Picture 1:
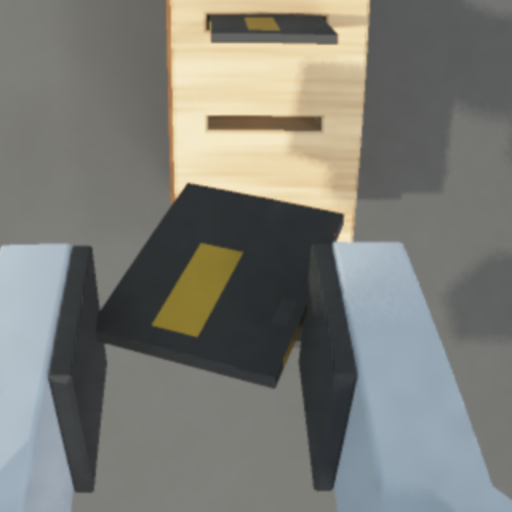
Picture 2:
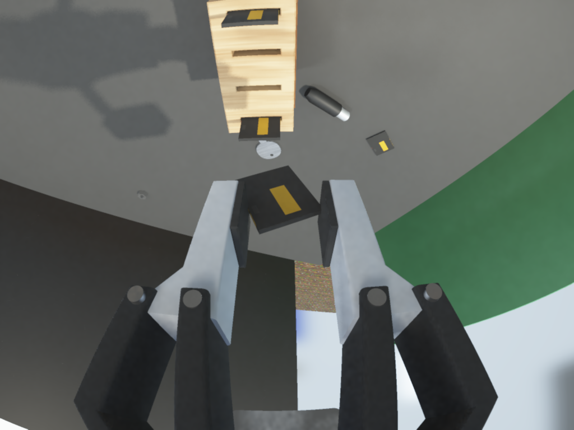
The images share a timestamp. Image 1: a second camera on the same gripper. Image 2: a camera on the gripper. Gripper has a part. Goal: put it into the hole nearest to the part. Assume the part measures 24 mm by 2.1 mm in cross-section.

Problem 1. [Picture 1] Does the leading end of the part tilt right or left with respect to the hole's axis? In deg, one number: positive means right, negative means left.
25
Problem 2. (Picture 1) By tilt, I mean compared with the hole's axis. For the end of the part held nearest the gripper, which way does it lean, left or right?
left
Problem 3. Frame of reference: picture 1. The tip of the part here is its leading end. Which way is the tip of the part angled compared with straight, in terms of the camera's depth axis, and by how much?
Toward the camera, 10°
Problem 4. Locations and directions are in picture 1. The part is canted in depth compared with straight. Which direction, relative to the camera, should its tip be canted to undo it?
Away from the camera
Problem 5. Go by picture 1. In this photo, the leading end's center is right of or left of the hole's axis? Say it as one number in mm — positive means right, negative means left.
-3
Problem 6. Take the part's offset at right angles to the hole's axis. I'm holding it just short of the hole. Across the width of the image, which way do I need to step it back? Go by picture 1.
To the right.
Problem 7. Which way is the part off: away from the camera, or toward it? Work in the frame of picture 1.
toward
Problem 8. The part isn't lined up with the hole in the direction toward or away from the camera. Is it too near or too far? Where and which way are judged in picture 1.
Too near
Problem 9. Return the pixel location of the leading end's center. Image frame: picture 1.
(264, 201)
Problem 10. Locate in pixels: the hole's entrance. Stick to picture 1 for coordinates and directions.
(264, 123)
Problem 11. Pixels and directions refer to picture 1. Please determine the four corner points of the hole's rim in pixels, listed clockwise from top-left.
(206, 116), (322, 116), (321, 131), (206, 131)
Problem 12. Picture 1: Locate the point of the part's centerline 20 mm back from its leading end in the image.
(214, 291)
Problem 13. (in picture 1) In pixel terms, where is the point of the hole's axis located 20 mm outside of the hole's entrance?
(272, 152)
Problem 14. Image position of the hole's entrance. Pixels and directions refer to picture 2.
(258, 88)
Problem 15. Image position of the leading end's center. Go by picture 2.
(262, 174)
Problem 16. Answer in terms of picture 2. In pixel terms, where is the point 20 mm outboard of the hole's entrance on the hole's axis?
(256, 108)
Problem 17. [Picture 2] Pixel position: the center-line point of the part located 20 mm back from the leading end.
(279, 201)
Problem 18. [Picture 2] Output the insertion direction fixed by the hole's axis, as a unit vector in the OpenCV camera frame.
[-0.01, -0.84, 0.53]
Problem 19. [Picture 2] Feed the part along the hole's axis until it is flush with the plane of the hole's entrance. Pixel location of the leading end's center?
(267, 96)
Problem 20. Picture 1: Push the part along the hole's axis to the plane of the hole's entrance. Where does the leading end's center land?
(243, 97)
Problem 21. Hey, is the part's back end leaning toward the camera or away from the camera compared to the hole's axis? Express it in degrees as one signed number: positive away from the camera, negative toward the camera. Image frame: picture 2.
-19
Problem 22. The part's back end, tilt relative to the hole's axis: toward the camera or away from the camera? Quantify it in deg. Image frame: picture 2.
Toward, 19°
